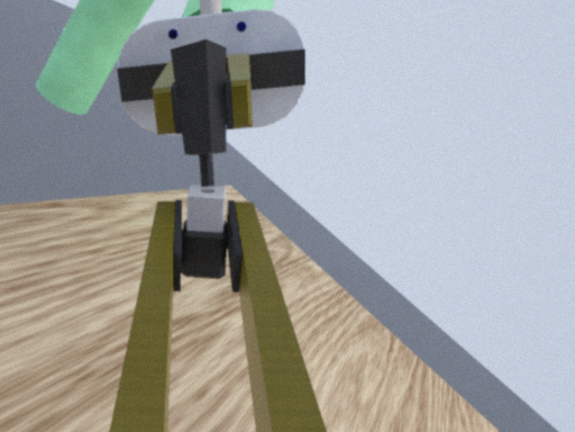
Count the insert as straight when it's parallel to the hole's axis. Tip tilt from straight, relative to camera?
17° toward the camera.

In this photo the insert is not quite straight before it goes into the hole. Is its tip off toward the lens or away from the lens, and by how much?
Toward the lens, 17°

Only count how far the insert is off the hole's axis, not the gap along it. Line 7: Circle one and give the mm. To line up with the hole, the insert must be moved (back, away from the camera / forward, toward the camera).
Forward, toward the camera, 2 mm

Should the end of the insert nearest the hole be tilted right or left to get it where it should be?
left
